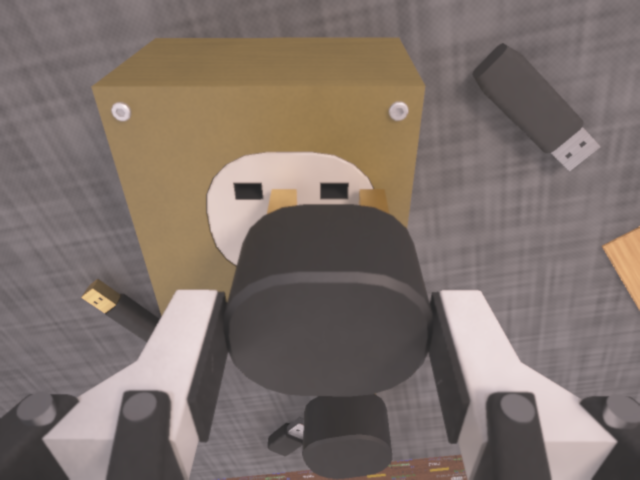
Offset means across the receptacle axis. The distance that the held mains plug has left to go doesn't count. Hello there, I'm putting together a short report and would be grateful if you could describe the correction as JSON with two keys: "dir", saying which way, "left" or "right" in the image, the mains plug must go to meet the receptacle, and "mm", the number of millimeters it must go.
{"dir": "left", "mm": 9}
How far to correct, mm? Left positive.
9 mm
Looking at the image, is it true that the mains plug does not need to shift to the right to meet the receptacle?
Yes
